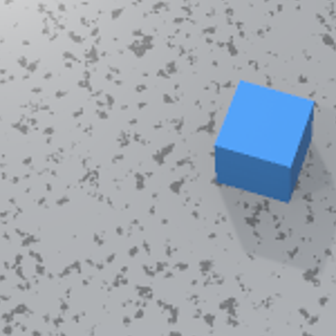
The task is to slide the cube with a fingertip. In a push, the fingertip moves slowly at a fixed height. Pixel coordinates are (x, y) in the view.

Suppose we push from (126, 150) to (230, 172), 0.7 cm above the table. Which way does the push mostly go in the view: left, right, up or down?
right

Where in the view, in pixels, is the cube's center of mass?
(264, 142)

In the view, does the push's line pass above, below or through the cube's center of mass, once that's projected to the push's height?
Below it

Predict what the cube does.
It slides, and turns counterclockwise by about 40° (seen from above).
